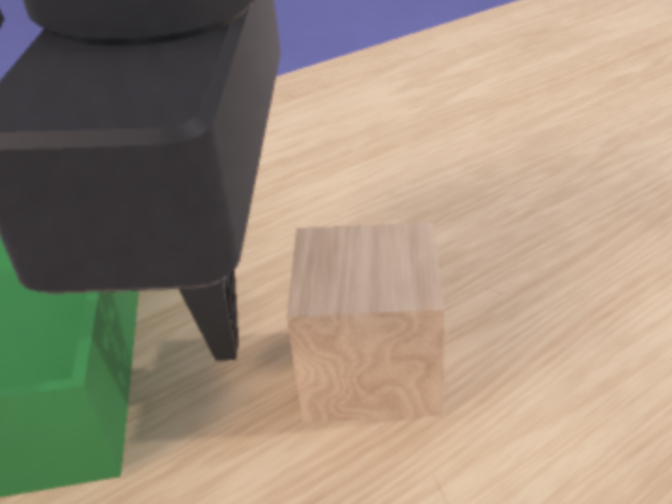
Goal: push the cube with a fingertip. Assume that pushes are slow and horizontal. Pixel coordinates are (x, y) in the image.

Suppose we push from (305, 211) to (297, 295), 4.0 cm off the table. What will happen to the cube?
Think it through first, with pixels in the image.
In the image, it goes mostly down.
The center of mass is at (369, 321). Projected to the push's height, it's at (367, 293).
The push's line passes left of the center of mass.
Pushing down, left of the center of mass, turns it counterclockwise.
Answer: It slides, and turns counterclockwise by about 35° (seen from above).
